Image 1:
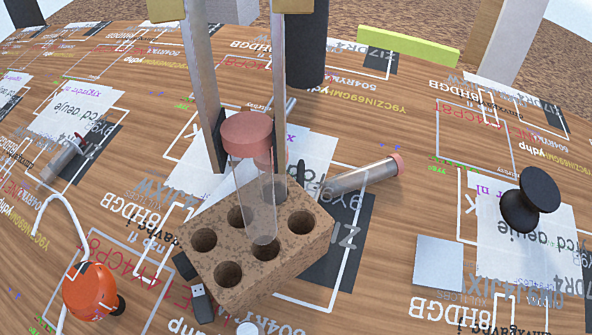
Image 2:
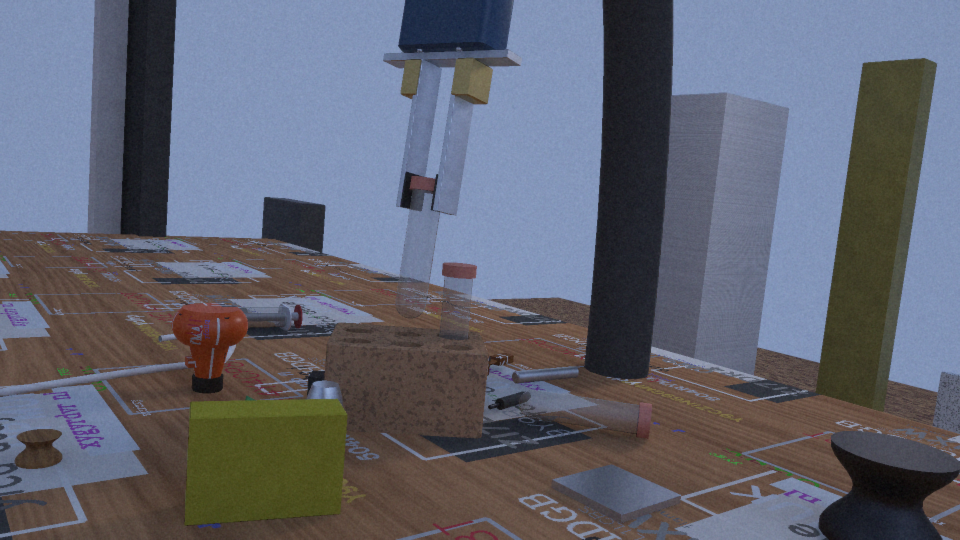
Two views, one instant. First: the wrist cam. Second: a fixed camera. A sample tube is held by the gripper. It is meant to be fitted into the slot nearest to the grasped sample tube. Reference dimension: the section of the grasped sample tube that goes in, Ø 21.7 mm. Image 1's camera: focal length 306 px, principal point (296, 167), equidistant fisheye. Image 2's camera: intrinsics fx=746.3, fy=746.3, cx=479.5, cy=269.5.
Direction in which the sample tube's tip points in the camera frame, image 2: [-0.15, 0.99, 0.01]
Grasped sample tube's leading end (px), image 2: (408, 318)
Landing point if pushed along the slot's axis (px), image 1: (265, 247)
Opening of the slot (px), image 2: (406, 343)
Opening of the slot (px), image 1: (265, 247)
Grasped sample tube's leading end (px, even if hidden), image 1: (263, 237)
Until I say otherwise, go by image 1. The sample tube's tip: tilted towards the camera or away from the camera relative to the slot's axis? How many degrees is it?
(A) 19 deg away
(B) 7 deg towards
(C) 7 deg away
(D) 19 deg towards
B
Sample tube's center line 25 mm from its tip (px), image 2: (413, 283)
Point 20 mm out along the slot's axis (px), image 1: (263, 236)
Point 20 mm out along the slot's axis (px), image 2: (408, 315)
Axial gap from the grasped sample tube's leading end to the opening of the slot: 18 mm
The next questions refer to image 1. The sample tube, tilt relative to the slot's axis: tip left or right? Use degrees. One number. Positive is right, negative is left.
-2
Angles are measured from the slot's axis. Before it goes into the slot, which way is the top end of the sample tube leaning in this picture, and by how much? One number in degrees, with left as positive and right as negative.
-2°
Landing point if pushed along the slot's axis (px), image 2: (406, 343)
